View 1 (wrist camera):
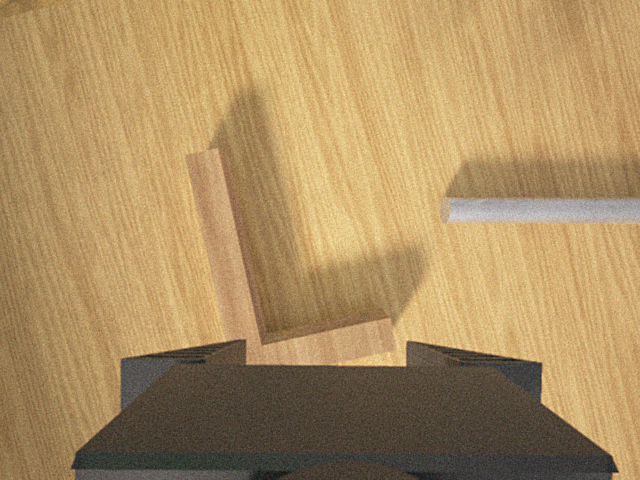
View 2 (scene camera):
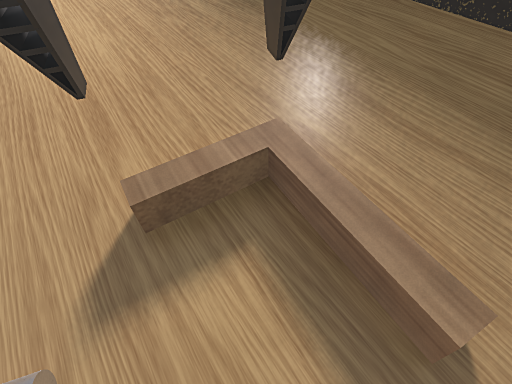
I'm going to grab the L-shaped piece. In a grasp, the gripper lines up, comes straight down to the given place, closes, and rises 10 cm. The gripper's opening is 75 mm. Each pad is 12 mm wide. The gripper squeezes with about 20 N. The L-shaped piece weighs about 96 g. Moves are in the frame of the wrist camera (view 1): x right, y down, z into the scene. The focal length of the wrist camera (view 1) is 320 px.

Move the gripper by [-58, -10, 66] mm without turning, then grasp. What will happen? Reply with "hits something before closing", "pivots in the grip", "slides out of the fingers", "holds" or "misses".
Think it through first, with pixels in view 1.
Open fingertips: [182, 302] and [294, 304]
Their height above the table: 31 mm
Way in: clear.
Between the pads: nothing. They close 4 mm short of it.
Answer: misses
